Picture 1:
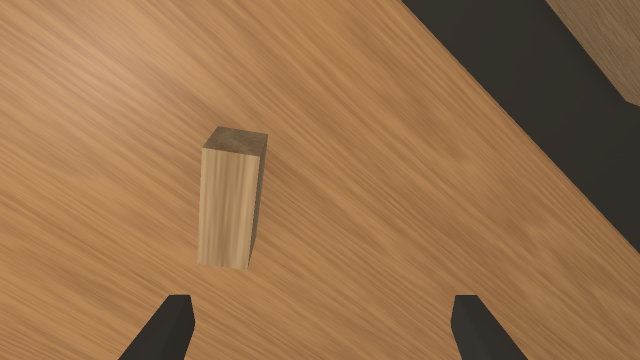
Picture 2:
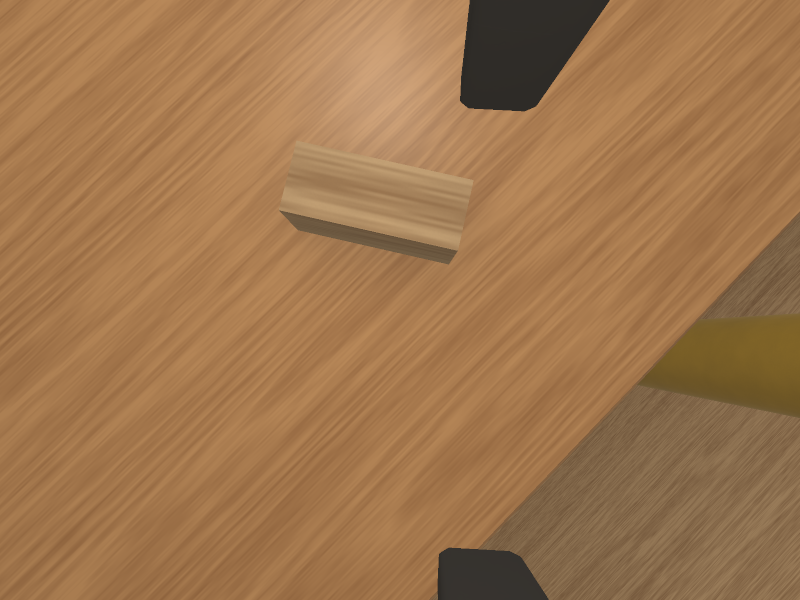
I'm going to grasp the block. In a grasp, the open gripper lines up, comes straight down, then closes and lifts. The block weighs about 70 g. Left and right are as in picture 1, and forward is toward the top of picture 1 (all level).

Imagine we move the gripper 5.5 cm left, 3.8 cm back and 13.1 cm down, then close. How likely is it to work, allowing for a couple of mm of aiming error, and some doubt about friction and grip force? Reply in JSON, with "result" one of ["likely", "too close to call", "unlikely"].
{"result": "likely"}
